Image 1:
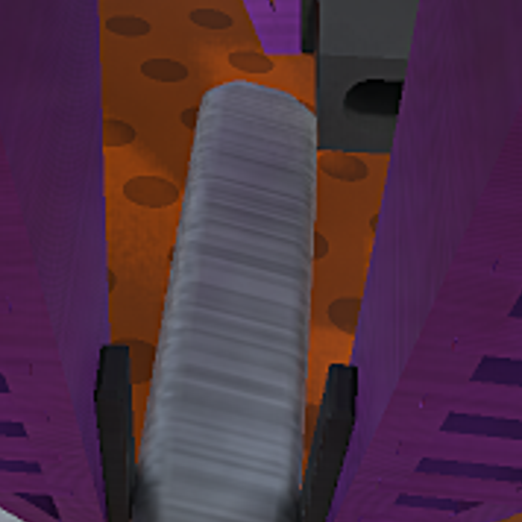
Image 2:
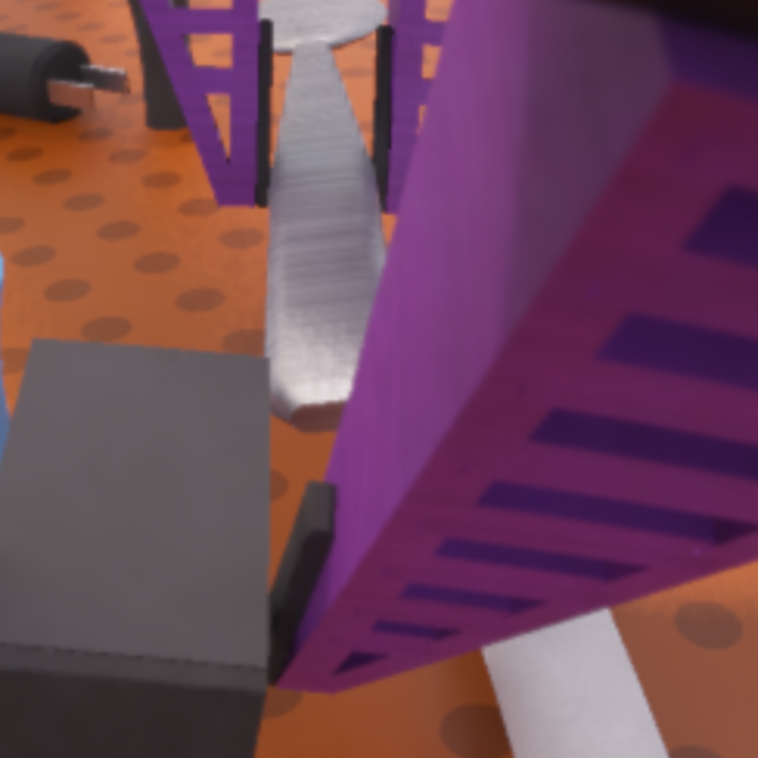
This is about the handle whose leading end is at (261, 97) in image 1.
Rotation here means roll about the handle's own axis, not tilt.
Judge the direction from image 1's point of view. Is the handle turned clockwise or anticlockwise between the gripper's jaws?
Clockwise

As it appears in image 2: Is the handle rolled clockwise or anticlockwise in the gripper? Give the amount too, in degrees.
Anticlockwise, 12°

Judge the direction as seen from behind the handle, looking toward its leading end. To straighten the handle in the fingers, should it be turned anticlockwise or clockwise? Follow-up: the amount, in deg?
Anticlockwise, 12°

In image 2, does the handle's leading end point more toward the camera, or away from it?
Toward
